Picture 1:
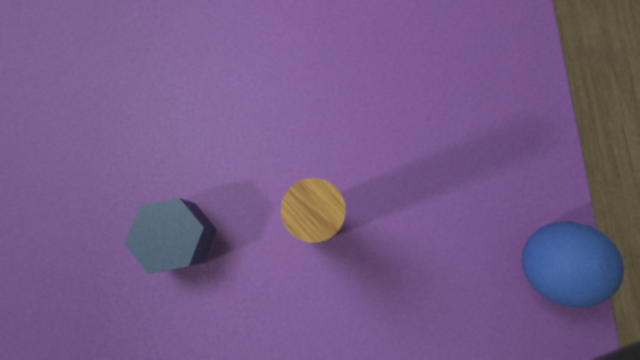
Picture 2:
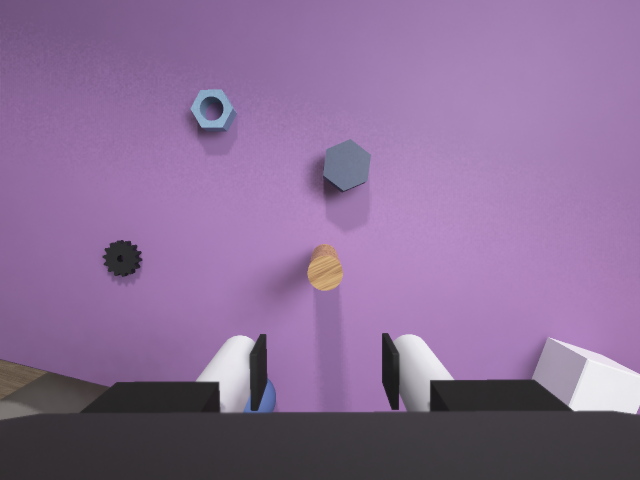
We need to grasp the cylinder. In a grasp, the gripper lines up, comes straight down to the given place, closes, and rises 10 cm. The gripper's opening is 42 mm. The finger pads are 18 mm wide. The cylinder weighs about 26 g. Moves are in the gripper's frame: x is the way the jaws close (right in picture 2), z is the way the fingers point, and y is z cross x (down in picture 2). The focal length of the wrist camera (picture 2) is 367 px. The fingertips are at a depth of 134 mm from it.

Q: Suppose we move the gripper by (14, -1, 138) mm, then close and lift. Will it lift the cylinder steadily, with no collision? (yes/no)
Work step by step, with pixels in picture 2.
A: Open fingertips: (314, 283) and (371, 282)
Their height above the table: 74 mm
Way in: a finger hits the cylinder at (311, 276).
Answer: no

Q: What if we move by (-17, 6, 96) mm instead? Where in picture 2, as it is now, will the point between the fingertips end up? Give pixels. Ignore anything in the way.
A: (296, 307)

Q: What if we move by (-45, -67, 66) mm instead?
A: (238, 188)

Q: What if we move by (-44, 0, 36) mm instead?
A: (228, 328)

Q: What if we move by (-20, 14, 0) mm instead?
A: (271, 394)
